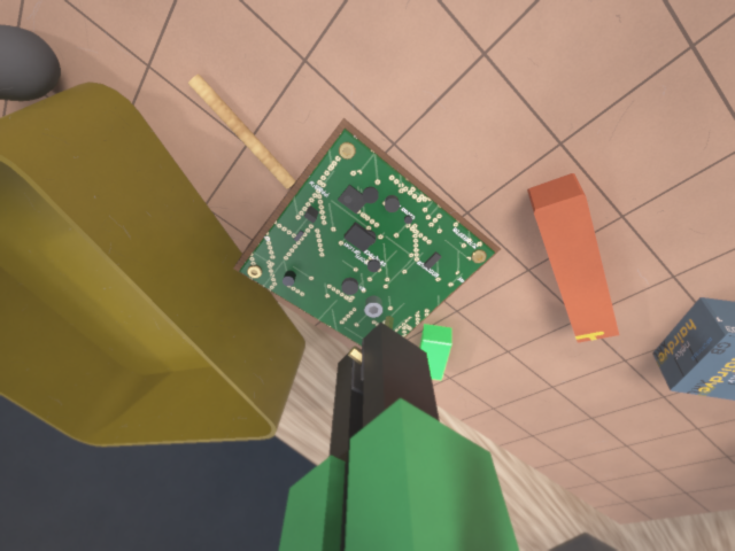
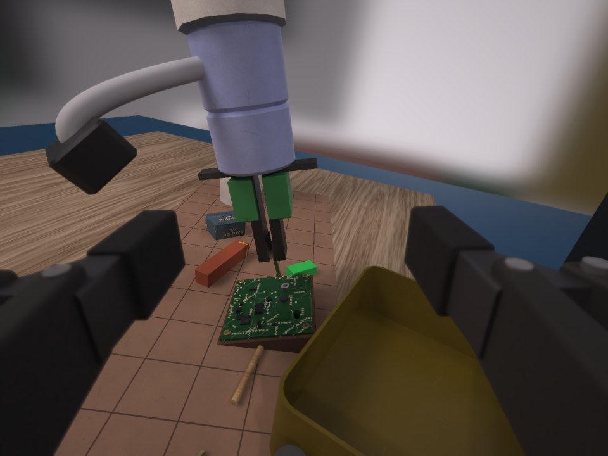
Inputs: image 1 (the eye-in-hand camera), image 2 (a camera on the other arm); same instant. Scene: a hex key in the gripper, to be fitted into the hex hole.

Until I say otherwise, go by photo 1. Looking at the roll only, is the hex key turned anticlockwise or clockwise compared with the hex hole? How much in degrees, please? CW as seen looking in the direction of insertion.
Hard to tell from this view: probably between 30° clockwise and 8° anticlockwise. A closer look or another angle would help.
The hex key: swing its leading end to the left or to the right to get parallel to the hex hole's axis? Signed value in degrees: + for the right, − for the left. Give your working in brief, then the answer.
Leading end at (389,319)
10 mm back along its center line: (387,330)
If it were straight, that would be at (390,333)
The difference has a component of 2.6 px to the left
At about 2.37 px/mm, that's 2.6 / 2.37 = 1.1 mm
Its rear end leans asin(1.1 / 10) = 6° that way, so its leading end points to the right
=> -6
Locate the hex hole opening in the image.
(373,310)
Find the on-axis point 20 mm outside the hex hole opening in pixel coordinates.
(374,338)
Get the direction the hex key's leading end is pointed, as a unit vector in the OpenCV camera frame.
[0.11, -0.37, 0.92]
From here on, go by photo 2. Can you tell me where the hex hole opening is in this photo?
(285,285)
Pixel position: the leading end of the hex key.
(279,276)
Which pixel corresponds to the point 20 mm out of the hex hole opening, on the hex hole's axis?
(282,269)
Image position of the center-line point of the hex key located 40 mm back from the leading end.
(271,246)
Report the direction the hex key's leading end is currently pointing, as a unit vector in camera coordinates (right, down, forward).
[0.13, 0.79, 0.60]
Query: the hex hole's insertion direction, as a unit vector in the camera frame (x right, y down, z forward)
[0.10, 0.89, 0.45]
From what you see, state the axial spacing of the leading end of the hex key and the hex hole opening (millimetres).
8.0 mm
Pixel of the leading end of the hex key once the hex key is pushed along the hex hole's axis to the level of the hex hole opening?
(280,283)
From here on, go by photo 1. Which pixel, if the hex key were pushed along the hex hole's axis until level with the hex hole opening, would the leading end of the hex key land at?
(388,308)
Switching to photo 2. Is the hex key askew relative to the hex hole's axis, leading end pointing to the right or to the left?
right
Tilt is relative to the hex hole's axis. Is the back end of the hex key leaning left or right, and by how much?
Left, 3°
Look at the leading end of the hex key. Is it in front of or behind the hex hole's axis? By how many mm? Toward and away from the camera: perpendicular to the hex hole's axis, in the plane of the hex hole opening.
behind, 5.7 mm
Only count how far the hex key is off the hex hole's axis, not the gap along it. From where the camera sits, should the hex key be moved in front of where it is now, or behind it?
in front
